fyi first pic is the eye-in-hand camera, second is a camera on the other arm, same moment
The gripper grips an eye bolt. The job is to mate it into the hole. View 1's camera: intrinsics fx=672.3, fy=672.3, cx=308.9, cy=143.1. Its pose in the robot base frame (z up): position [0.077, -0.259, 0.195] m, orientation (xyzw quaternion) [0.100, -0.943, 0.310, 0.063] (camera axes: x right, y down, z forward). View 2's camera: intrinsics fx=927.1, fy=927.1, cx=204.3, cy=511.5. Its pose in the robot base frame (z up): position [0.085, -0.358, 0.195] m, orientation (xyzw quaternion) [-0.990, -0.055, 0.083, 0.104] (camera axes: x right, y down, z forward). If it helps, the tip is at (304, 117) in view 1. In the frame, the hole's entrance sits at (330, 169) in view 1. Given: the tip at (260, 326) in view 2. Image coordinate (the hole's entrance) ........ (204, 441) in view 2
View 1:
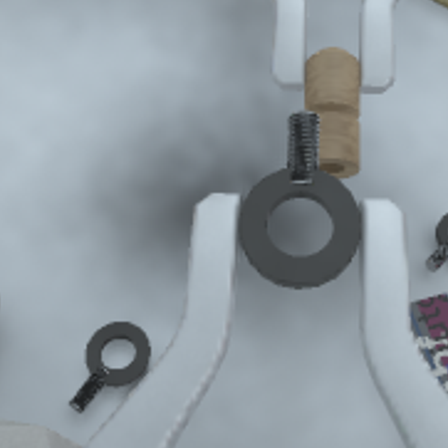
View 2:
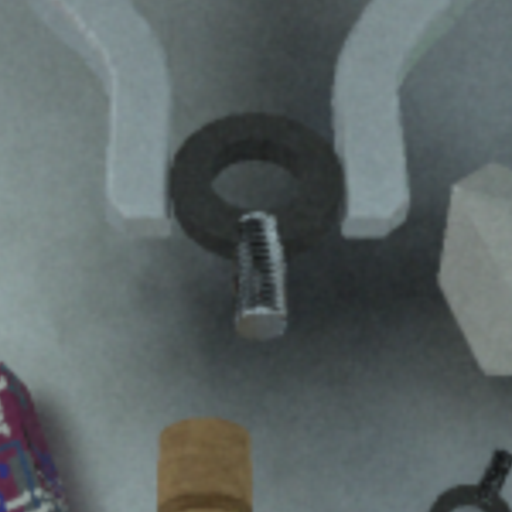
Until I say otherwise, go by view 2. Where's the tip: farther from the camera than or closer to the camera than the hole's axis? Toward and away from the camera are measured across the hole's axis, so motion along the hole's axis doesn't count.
closer
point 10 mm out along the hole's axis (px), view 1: (329, 221)
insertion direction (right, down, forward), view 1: [0.03, -0.91, 0.40]
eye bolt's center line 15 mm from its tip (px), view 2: (256, 202)
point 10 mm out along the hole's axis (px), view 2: (204, 367)
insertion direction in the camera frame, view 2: [0.00, 0.91, -0.42]
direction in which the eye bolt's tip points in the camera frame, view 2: [0.00, 0.91, -0.42]
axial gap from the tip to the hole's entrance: 0.0002 m
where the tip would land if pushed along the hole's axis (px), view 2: (260, 327)
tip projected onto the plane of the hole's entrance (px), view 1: (304, 116)

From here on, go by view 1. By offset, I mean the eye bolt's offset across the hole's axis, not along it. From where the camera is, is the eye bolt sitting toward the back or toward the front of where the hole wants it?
front

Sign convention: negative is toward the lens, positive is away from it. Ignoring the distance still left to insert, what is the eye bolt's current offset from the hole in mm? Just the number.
-21.8

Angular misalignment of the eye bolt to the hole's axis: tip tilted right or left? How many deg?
0.0°
